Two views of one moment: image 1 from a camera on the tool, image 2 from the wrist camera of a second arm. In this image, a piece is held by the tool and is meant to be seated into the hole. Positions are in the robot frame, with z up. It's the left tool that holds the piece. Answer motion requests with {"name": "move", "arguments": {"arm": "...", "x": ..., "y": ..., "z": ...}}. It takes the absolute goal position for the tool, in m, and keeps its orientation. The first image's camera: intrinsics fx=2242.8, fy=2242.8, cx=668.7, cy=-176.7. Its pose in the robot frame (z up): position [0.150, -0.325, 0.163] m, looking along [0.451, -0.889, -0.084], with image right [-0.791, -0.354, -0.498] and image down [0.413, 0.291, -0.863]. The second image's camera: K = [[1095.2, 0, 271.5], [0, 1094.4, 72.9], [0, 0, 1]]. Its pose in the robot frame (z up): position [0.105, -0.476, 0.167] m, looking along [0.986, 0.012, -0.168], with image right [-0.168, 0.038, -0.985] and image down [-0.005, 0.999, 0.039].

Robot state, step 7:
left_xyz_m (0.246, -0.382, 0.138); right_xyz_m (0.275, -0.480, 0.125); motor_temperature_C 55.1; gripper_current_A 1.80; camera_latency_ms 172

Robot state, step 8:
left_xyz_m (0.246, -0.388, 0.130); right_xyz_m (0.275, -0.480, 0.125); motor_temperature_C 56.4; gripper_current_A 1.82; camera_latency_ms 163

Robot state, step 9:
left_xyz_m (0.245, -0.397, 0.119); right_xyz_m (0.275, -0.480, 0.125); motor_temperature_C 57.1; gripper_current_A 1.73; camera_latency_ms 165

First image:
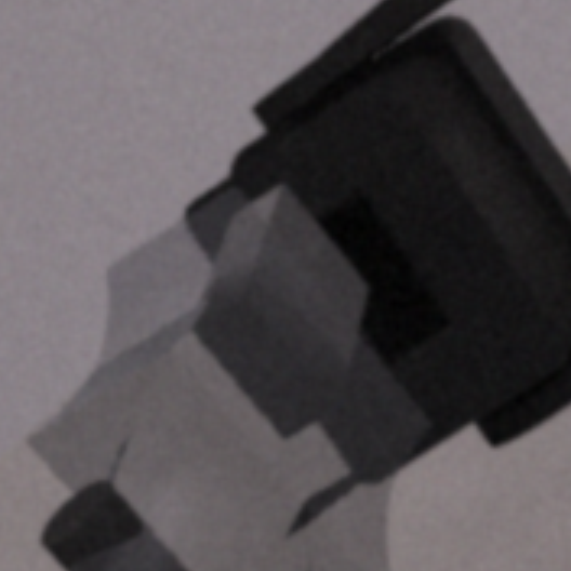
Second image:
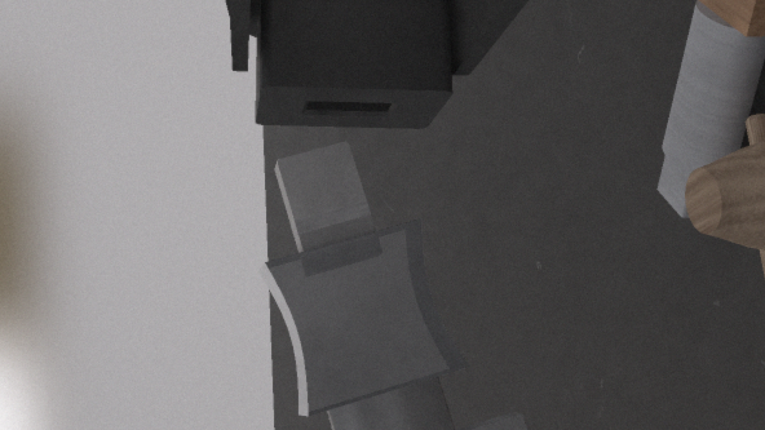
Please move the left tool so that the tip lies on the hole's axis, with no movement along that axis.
{"name": "move", "arguments": {"arm": "left", "x": 0.244, "y": -0.397, "z": 0.113}}

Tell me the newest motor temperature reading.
57.1 C

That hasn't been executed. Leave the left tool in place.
{"name": "move", "arguments": {"arm": "left", "x": 0.245, "y": -0.397, "z": 0.119}}
